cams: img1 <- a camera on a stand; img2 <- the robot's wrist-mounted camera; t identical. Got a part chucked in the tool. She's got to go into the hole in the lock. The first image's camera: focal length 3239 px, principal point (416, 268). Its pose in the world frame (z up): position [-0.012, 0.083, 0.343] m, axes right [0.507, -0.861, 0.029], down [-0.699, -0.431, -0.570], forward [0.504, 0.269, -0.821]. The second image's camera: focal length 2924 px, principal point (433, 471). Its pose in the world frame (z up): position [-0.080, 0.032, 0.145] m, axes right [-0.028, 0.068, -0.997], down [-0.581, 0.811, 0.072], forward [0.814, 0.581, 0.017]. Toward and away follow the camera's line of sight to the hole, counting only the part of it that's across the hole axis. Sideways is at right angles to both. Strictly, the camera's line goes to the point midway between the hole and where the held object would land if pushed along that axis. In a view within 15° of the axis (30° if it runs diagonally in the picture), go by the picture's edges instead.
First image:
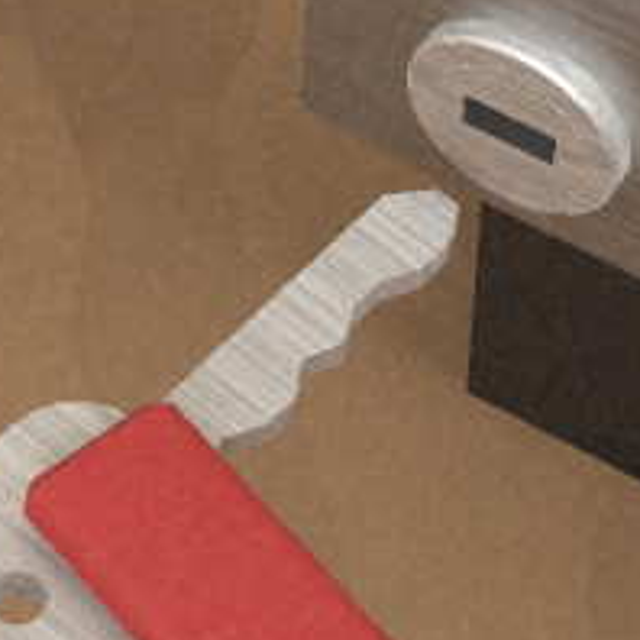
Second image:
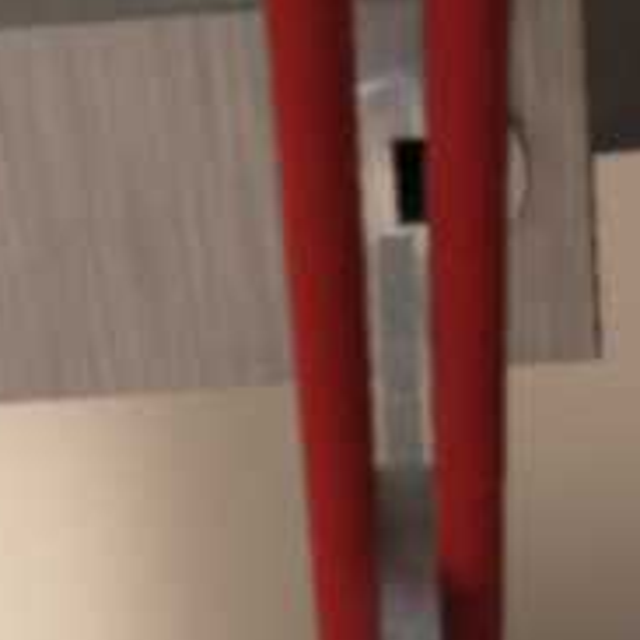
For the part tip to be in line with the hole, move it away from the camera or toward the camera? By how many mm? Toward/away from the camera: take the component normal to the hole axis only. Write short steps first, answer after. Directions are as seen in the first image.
The first image: tip at (446, 207), hole at (509, 129)
The second image: tip at (395, 245), hole at (415, 181)
Let g be the gap along the axis, d the offset away from the first image's camera, and s the offset to the right in the first image
s ≈ -0.3 mm
In the first image it looks 7.3 mm out along the axis: 0.84 g + 0.55 d = 7.3
In the second image it looks -1.7 mm across the axis (right is positive): 0.96 d + 0.28 s = -1.7
Solving: g = 9.8 mm, d = -1.7 mm
Answer: away, 1.7 mm

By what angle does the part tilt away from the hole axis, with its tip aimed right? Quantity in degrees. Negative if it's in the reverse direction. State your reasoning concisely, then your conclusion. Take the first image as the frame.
Tip at (446, 207)
30 mm back along its center line: (168, 469)
If it were straight, that would be at (227, 508)
The difference has a component of 70.9 px left
At about 14.48 px/mm, that's 70.9 / 14.48 = 4.9 mm
Its back end leans asin(4.9 / 30) = 9° that way, so its tip points right
Answer: +9

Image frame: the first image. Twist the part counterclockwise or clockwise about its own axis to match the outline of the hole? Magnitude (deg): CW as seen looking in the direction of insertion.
counterclockwise, 3 degrees
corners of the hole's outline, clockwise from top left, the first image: (464, 94), (556, 138), (553, 165), (462, 121)
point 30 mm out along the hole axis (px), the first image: (300, 417)
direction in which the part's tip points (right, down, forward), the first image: [0.65, -0.61, 0.45]
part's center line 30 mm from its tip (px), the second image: (406, 532)
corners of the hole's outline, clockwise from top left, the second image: (389, 138), (433, 135), (440, 223), (397, 226)
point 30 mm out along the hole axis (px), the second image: (425, 394)
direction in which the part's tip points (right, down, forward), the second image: [-0.04, -0.71, 0.70]
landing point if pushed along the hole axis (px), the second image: (393, 180)
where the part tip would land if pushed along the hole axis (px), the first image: (512, 117)

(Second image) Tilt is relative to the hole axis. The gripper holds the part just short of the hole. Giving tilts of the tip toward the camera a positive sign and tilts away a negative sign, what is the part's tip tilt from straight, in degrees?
+10°

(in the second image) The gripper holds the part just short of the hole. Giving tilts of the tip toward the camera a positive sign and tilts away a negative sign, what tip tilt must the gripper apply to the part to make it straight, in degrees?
-10°
